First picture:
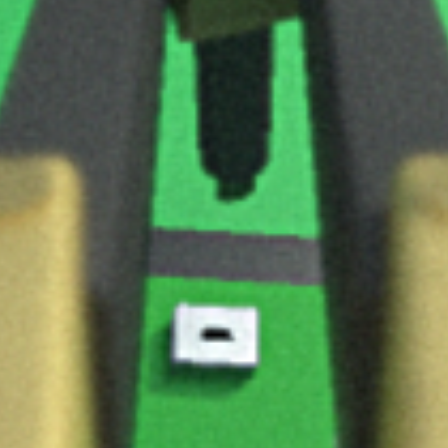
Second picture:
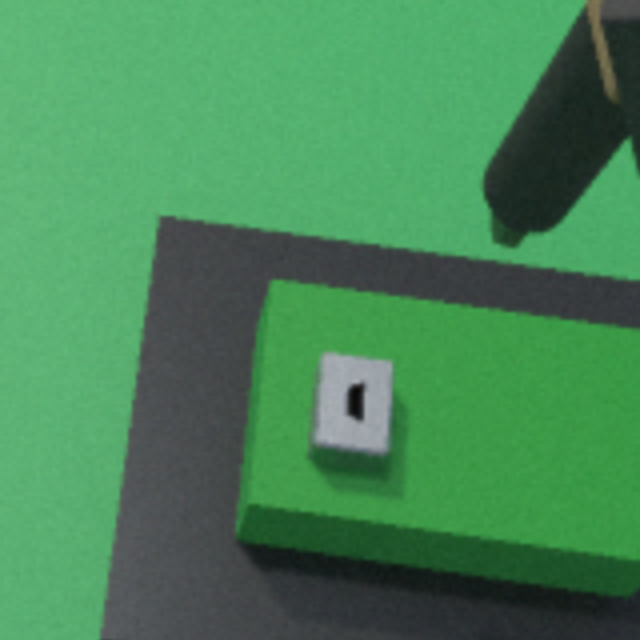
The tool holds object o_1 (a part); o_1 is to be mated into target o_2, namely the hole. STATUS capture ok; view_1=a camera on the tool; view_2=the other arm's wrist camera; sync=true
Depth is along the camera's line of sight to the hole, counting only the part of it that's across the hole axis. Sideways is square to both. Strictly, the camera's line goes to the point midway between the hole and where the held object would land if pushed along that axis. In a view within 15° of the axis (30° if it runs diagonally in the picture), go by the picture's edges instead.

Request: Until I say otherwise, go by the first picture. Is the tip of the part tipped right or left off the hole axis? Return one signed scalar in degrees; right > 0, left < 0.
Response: +8
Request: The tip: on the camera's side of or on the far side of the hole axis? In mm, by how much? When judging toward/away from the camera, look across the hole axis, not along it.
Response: camera's side, 4.7 mm
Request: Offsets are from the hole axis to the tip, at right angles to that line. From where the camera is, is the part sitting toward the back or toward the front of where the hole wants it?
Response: front
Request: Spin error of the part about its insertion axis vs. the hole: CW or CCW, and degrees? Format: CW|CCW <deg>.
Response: CCW 14
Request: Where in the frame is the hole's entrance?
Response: (216, 334)
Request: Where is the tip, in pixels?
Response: (234, 199)
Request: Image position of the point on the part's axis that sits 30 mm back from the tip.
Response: (234, 53)
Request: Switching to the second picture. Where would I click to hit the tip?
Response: (495, 235)
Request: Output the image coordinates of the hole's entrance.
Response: (355, 401)
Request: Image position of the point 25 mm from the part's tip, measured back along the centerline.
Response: (581, 110)
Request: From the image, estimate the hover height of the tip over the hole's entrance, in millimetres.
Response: 47.9 mm
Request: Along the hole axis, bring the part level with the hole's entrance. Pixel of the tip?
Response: (385, 437)
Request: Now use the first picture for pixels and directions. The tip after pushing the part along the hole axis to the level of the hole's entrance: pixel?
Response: (188, 357)
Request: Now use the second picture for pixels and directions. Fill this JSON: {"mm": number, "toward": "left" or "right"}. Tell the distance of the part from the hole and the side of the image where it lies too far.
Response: {"mm": 4.9, "toward": "right"}
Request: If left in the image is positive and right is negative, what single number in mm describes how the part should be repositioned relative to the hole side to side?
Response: +4.9 mm
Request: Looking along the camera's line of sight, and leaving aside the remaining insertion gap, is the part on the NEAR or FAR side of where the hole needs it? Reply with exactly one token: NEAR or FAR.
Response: NEAR
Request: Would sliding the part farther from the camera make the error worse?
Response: No
